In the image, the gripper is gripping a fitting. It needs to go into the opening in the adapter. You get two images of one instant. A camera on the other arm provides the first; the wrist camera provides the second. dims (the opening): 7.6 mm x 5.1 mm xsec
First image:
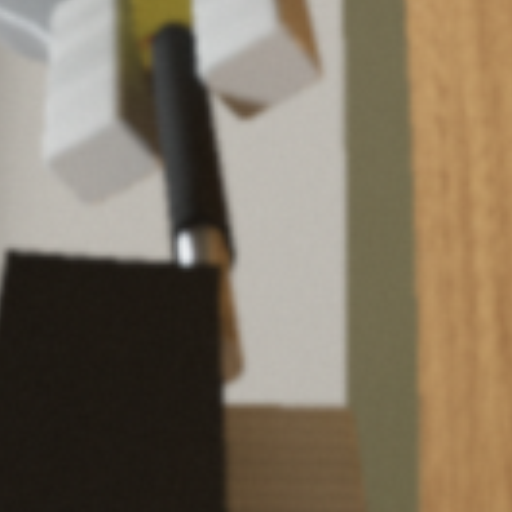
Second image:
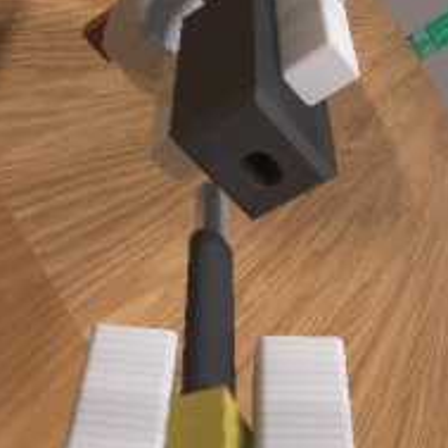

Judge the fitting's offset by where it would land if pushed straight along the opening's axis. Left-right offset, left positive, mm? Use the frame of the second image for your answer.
7.8 mm

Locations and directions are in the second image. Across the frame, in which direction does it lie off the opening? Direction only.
left

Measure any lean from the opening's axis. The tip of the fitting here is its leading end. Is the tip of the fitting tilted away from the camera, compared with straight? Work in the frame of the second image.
Yes

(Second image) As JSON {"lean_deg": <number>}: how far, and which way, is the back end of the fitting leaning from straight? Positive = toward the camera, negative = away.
{"lean_deg": 6.8}

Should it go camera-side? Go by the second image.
Yes.

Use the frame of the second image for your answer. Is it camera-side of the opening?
No.

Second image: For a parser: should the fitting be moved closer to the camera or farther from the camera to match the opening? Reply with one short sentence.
It should be moved closer to the camera.

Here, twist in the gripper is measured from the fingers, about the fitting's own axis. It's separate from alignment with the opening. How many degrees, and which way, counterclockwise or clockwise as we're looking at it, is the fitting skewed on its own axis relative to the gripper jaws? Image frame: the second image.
23.2 degrees counterclockwise

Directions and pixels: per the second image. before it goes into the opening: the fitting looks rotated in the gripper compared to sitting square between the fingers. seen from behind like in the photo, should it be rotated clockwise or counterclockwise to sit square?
clockwise

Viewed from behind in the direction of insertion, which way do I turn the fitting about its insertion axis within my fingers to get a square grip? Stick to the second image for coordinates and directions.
Clockwise

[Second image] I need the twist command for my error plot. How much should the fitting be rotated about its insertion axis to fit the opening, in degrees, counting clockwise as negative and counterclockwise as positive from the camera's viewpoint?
16.3°

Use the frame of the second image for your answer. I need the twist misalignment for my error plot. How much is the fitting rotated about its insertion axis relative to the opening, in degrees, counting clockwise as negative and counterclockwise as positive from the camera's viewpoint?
-16.3°

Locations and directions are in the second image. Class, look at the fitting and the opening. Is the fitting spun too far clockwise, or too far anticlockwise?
clockwise
